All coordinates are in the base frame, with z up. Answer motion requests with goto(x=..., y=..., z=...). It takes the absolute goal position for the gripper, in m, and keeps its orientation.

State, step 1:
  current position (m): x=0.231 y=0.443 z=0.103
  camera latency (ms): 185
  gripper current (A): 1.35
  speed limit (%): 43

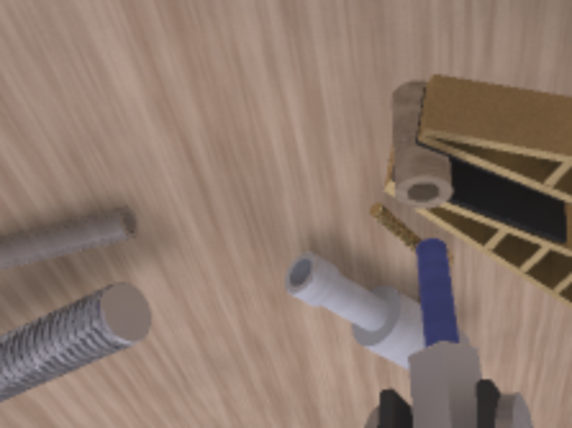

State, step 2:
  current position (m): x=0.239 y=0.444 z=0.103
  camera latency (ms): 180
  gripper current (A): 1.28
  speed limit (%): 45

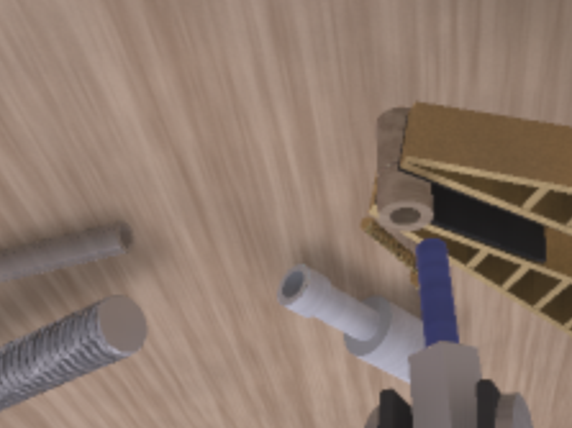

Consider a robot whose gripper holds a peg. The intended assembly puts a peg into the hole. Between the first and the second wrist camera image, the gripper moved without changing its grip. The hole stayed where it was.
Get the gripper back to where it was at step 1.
goto(x=0.231, y=0.443, z=0.103)

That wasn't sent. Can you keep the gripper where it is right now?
goto(x=0.239, y=0.444, z=0.103)

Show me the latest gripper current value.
1.28 A
